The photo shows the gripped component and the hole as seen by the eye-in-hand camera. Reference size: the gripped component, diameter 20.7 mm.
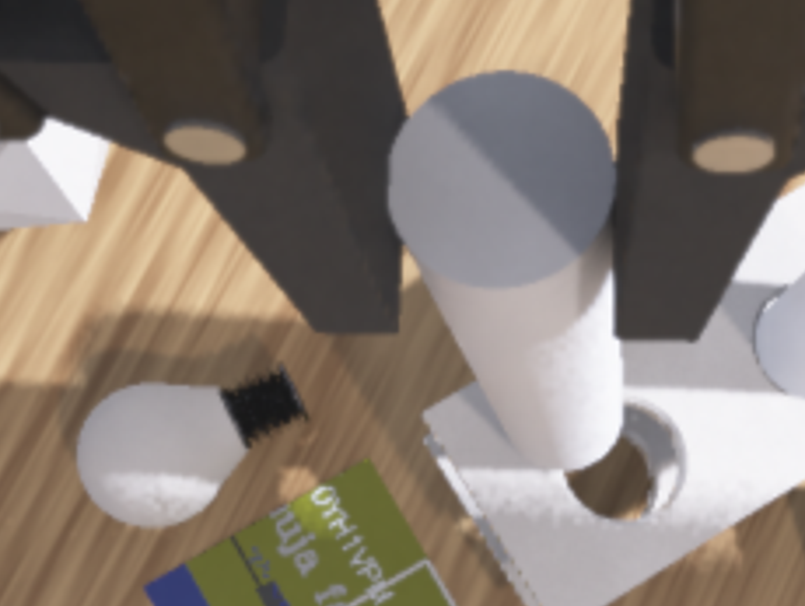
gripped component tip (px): (562, 412)
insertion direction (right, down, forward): [-0.07, 0.15, 0.99]
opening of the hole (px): (622, 459)

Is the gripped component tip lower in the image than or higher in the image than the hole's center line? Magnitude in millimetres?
higher, 7.9 mm

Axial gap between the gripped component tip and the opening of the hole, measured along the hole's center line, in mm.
Unclear from nearly end-on: roughly 0 to 10 mm. A look from the side would help.
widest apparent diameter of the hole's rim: 122 px
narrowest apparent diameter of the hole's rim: 118 px
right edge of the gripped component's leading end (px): (621, 411)
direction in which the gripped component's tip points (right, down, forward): [0.10, 0.17, 0.98]

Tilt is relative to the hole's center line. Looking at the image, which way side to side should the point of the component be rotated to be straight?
Left

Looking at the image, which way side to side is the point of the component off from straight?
Right
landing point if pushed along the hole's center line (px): (561, 414)
